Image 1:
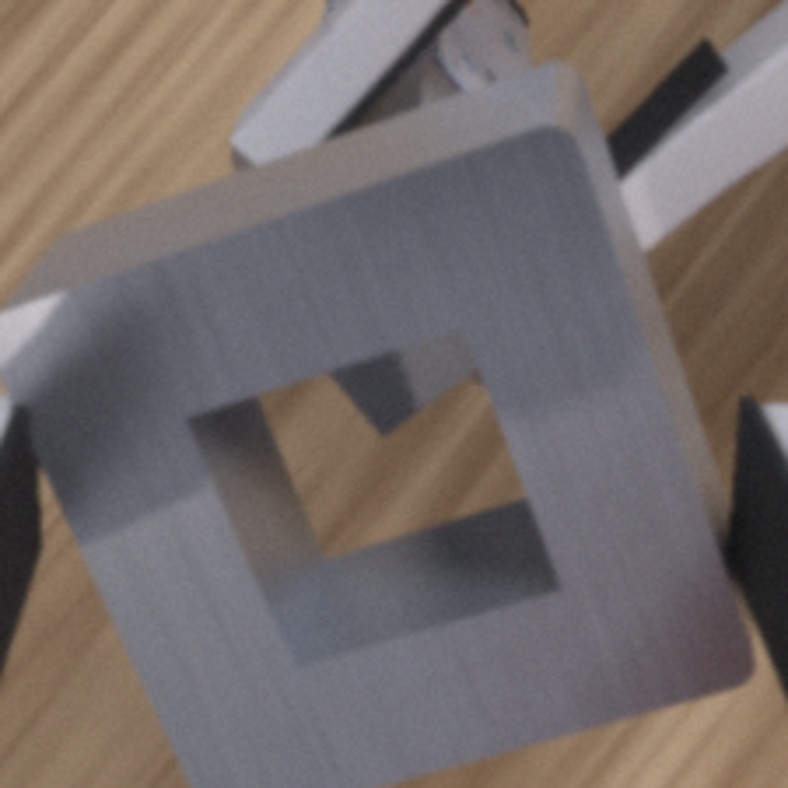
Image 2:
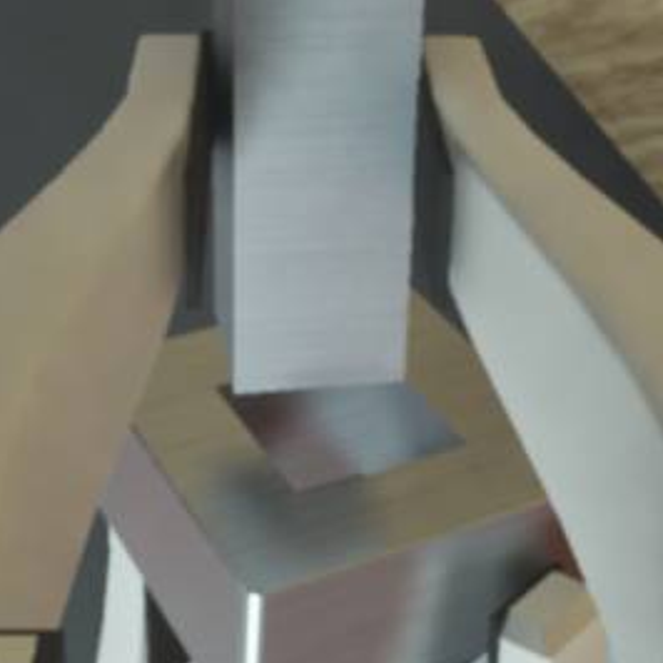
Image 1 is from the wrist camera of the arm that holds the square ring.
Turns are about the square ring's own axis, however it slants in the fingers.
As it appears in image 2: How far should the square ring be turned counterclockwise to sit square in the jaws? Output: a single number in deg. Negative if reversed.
+21.9
